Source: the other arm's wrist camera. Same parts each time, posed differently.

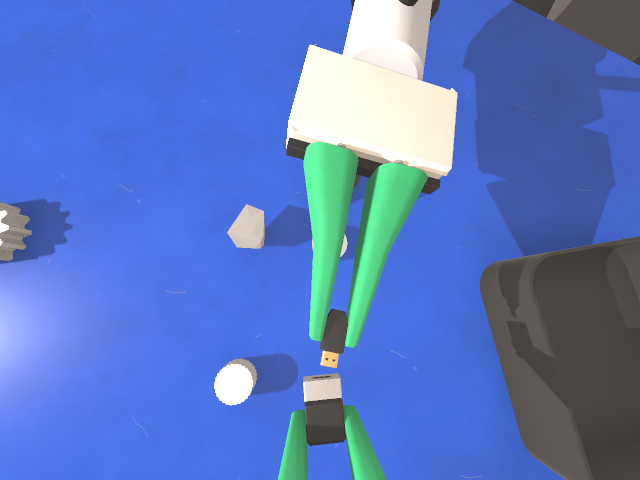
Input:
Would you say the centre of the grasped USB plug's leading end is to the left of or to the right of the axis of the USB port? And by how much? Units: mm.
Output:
right, 3.9 mm
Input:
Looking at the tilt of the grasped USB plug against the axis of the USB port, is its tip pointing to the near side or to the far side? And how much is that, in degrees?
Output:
near side, 0.3 degrees
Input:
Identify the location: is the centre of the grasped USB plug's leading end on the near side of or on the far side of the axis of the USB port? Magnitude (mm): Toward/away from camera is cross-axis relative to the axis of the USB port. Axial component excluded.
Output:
far side, 1.7 mm
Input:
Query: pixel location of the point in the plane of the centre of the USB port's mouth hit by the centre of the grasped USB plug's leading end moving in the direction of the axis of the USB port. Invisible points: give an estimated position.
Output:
(329, 375)
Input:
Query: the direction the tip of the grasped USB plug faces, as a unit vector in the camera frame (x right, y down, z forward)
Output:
[-0.20, 0.94, -0.27]

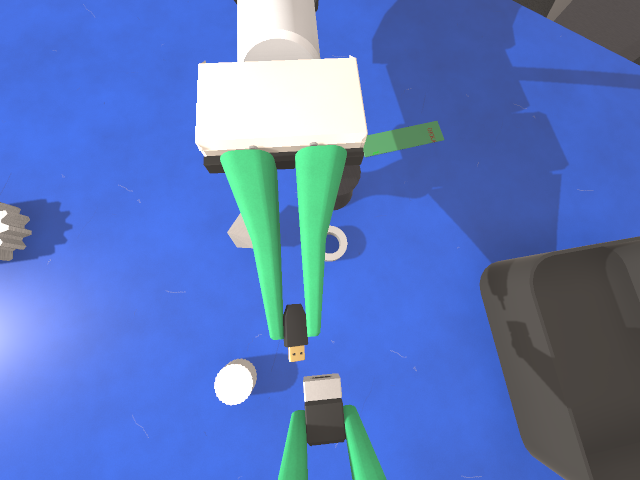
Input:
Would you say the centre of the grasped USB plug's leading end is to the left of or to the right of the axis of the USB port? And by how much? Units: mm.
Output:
left, 11.1 mm
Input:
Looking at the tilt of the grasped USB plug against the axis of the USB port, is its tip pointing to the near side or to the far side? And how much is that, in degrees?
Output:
0.0 degrees
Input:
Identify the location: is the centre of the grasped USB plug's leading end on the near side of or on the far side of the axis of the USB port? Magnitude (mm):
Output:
far side, 2.3 mm
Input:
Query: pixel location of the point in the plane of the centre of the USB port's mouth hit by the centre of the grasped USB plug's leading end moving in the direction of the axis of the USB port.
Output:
(298, 378)
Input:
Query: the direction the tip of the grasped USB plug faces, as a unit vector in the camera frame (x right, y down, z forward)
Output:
[0.08, 0.96, -0.27]

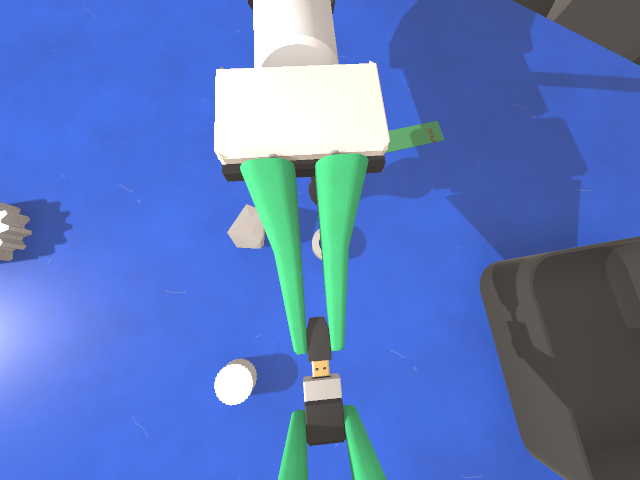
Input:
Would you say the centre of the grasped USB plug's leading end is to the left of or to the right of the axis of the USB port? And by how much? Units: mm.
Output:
0.0 mm
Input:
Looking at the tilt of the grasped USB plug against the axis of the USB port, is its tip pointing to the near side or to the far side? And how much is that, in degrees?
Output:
0.0 degrees
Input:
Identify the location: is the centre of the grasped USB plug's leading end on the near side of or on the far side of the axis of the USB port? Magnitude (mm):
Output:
0.0 mm
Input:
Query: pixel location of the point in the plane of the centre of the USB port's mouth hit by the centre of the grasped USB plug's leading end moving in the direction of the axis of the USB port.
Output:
(321, 377)
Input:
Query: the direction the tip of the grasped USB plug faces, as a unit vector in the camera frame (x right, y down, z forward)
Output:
[0.08, 0.96, -0.27]

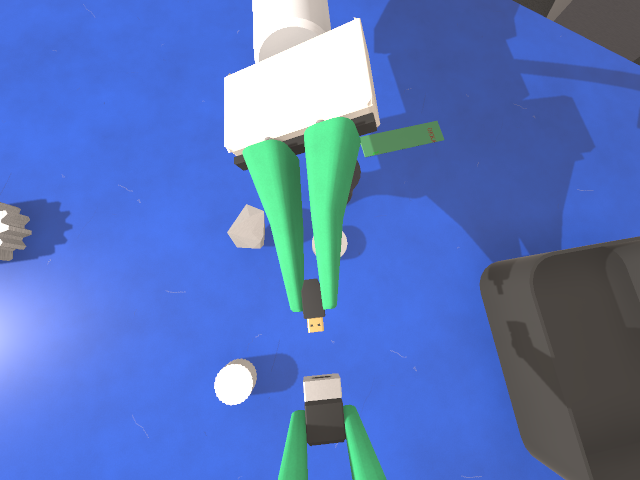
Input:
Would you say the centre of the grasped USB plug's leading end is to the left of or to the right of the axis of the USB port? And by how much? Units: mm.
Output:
left, 0.8 mm
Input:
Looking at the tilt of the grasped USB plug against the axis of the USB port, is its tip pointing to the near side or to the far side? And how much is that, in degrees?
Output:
0.0 degrees
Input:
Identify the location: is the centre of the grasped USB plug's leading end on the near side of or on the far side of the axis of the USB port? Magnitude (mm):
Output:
far side, 5.5 mm
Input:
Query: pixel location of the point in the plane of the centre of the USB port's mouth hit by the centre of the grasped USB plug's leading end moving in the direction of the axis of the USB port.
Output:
(319, 375)
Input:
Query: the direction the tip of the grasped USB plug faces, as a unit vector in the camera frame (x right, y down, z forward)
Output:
[0.11, 0.96, -0.27]

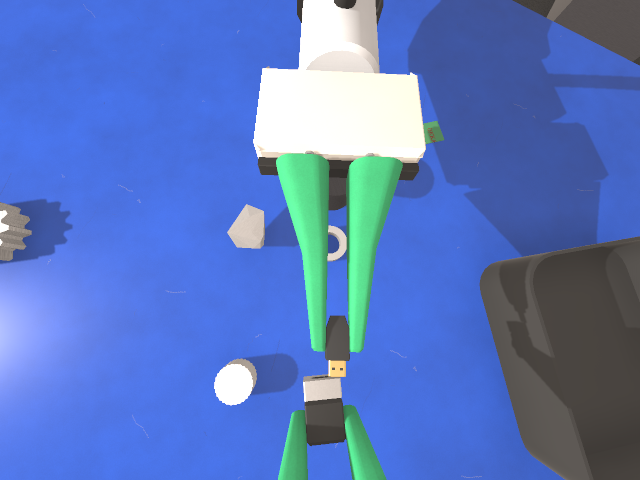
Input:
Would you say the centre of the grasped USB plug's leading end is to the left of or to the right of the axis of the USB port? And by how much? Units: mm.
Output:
right, 7.4 mm
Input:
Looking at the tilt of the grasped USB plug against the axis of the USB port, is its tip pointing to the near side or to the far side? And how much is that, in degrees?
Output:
near side, 3.3 degrees
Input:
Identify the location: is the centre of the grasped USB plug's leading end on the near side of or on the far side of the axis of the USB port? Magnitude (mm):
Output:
near side, 4.3 mm
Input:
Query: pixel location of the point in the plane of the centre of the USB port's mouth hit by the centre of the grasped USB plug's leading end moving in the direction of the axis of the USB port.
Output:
(337, 377)
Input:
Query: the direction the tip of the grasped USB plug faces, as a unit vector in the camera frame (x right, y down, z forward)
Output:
[-0.03, 0.95, -0.32]

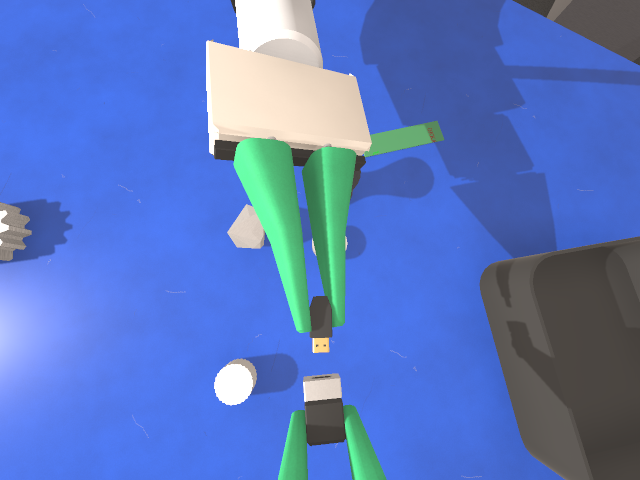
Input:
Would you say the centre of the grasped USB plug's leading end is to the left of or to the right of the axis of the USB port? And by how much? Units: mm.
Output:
right, 0.8 mm
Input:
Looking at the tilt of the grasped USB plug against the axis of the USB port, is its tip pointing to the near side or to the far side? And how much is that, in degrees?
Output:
far side, 0.8 degrees
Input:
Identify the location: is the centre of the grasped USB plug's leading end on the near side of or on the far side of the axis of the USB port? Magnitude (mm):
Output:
far side, 1.9 mm
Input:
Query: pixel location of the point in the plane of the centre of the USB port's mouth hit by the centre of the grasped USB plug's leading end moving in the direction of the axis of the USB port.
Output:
(322, 376)
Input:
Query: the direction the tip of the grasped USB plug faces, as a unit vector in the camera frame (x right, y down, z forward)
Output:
[0.01, 0.97, -0.25]

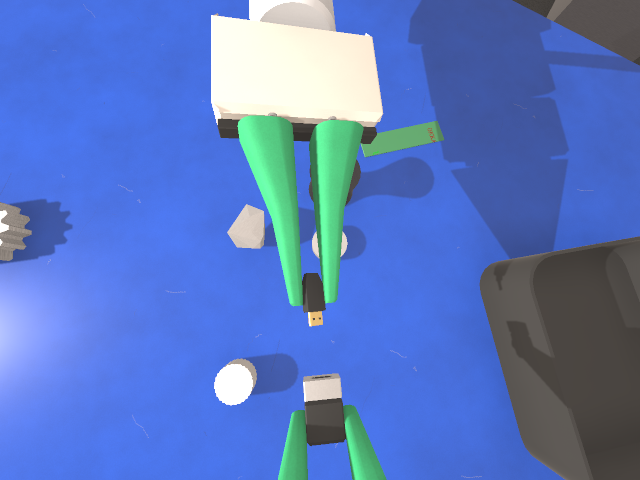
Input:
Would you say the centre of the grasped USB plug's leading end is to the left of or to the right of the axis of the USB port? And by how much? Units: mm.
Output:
left, 0.6 mm
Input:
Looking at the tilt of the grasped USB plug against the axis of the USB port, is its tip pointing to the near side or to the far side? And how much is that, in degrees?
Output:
0.0 degrees
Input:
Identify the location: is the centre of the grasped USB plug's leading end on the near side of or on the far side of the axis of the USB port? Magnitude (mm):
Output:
far side, 4.6 mm
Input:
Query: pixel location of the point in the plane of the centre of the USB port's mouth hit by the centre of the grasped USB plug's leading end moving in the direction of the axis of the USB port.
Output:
(320, 375)
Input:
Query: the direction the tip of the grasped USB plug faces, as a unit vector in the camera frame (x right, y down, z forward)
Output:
[0.11, 0.96, -0.27]
